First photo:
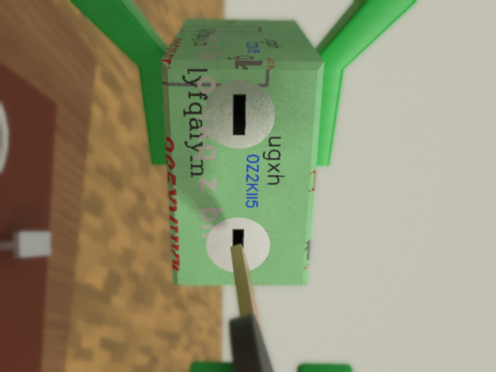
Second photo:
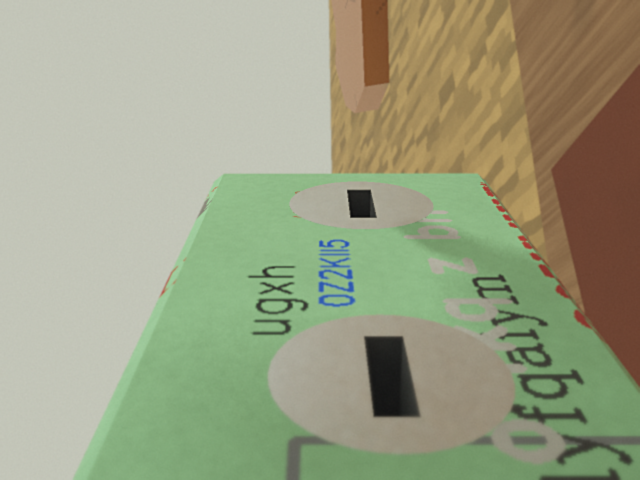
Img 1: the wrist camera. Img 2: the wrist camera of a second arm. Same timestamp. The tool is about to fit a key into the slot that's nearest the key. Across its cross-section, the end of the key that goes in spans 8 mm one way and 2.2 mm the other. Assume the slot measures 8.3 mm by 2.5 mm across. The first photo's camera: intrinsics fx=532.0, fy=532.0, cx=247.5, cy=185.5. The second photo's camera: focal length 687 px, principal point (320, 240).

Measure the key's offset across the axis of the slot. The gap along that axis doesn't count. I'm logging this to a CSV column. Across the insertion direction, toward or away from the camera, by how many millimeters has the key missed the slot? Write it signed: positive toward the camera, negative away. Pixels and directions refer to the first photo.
3.7

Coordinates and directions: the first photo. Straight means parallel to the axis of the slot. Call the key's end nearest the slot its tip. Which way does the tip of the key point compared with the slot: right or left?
Left

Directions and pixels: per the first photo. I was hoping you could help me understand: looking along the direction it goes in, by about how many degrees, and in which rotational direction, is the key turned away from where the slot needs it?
16° counterclockwise

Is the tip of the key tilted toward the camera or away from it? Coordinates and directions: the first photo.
away

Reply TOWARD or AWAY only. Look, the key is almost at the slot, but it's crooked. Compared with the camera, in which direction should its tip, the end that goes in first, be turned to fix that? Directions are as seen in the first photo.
TOWARD

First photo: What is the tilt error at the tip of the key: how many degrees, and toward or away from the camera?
6° away from the camera
